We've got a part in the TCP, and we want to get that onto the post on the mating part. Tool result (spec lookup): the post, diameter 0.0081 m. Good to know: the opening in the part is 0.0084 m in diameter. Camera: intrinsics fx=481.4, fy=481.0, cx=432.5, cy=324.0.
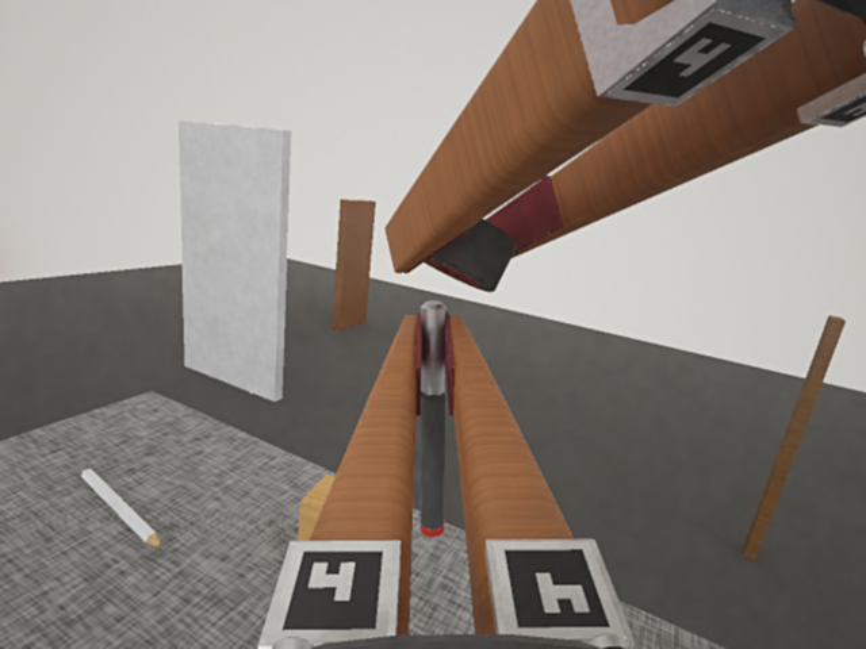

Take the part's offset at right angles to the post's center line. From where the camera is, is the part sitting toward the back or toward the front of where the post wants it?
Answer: back
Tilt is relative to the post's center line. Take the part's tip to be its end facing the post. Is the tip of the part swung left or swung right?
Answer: It's swung left.
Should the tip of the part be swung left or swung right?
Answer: It should be swung right.
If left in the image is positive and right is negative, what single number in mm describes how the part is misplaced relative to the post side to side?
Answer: -5.3 mm
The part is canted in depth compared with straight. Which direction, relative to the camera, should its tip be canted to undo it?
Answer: Away from the camera
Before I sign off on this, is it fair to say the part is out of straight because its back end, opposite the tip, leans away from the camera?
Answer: Yes
